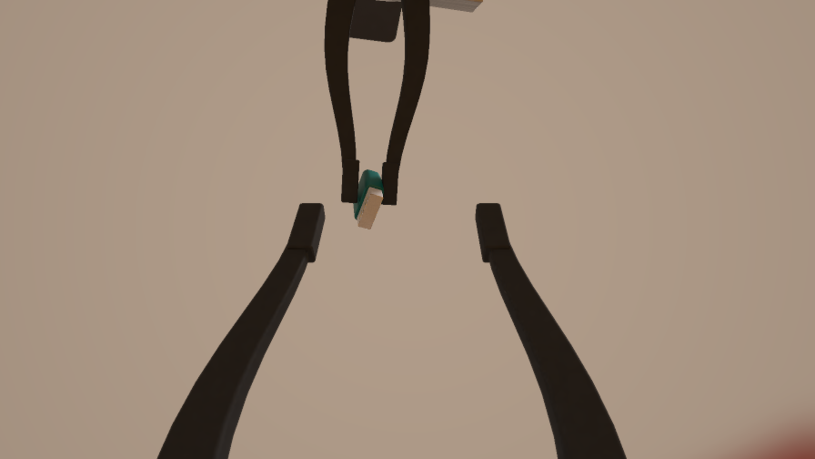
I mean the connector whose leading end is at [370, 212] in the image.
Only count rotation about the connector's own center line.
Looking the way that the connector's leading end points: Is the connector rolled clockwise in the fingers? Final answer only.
no
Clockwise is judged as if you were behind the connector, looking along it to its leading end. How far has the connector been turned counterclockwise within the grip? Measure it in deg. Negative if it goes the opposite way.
+14.1
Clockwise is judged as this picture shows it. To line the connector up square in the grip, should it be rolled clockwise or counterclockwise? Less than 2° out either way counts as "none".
counterclockwise
